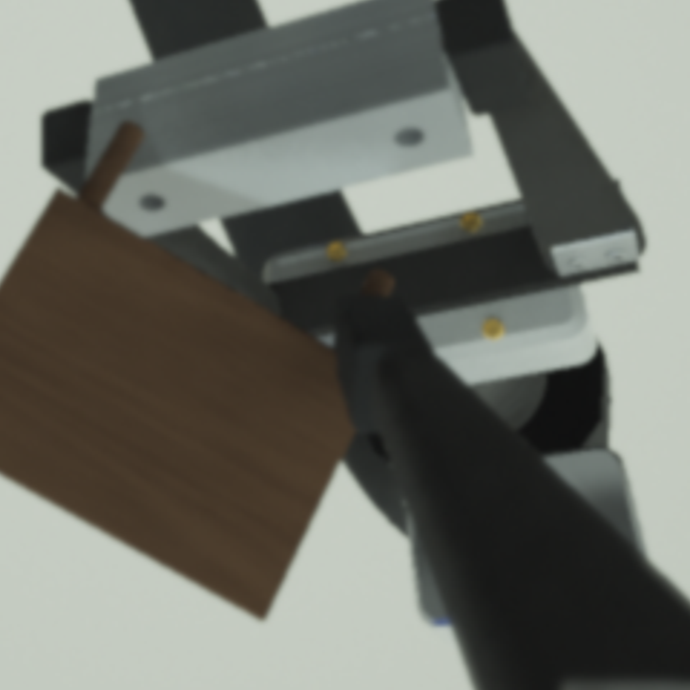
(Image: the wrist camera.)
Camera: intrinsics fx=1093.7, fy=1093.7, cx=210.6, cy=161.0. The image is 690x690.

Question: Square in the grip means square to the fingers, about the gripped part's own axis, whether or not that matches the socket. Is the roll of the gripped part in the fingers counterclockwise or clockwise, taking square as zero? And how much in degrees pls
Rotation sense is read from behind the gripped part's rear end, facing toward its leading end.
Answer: clockwise, 13.9 degrees
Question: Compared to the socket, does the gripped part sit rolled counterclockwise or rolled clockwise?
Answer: clockwise
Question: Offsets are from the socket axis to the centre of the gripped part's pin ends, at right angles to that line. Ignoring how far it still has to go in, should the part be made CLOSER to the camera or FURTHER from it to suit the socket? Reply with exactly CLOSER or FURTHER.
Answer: FURTHER
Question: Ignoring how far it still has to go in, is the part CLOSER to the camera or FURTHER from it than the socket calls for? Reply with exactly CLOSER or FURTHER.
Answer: CLOSER
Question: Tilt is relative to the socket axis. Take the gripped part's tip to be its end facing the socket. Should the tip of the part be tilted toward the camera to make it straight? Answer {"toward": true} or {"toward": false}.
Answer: {"toward": false}
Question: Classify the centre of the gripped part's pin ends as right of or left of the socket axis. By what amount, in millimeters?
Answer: left, 2.4 mm
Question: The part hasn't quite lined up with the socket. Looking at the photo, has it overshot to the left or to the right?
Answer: It has overshot to the left.
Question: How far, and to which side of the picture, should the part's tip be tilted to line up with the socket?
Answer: 28.7° to the left
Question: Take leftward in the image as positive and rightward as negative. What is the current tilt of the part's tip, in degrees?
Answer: -28.7°
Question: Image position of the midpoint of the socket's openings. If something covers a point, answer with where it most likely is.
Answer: (275, 171)
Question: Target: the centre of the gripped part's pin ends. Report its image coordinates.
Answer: (260, 200)
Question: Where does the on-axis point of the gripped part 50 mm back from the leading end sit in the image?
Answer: (89, 517)
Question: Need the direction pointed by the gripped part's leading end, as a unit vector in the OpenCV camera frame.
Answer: [0.47, -0.83, 0.30]
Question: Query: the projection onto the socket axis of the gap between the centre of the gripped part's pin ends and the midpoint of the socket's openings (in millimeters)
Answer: 9.9 mm
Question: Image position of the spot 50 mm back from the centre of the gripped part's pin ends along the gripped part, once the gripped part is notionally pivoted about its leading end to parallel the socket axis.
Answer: (270, 539)
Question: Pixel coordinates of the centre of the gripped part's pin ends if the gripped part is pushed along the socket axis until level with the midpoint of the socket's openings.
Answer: (259, 148)
